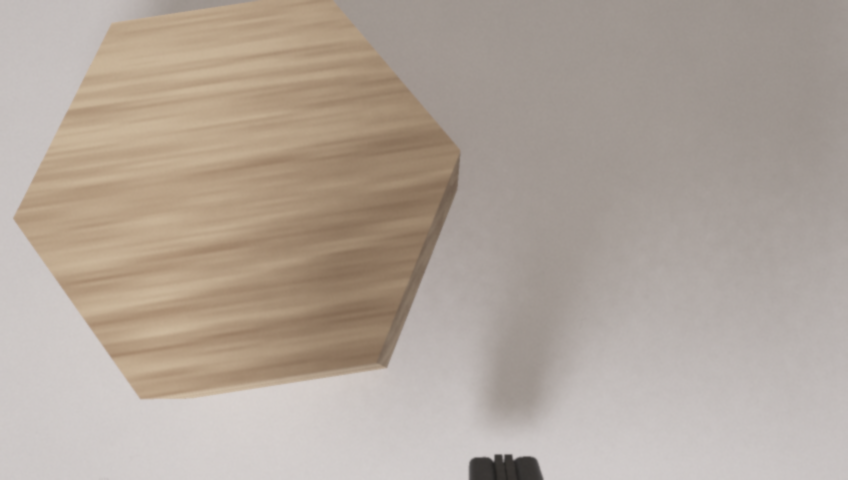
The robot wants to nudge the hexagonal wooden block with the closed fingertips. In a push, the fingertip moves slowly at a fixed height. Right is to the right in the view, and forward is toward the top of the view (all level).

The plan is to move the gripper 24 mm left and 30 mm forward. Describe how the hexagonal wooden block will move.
It slides along with almost no turn.
